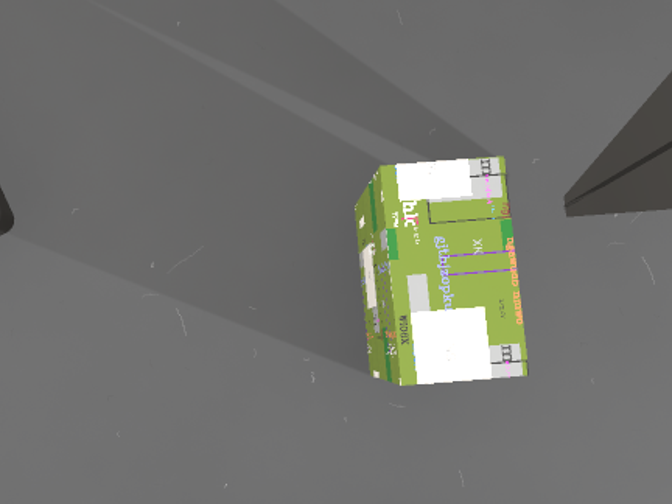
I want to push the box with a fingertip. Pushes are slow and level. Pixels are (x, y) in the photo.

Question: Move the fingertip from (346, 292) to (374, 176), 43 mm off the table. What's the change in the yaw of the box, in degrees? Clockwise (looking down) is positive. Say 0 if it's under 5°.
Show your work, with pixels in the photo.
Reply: In the photo, it goes mostly up.
The center of mass is at (429, 278). Projected to the push's height, it's at (434, 276).
The push's line passes left of the center of mass.
Pushing up, left of the center of mass, turns it clockwise.
Answer: 11
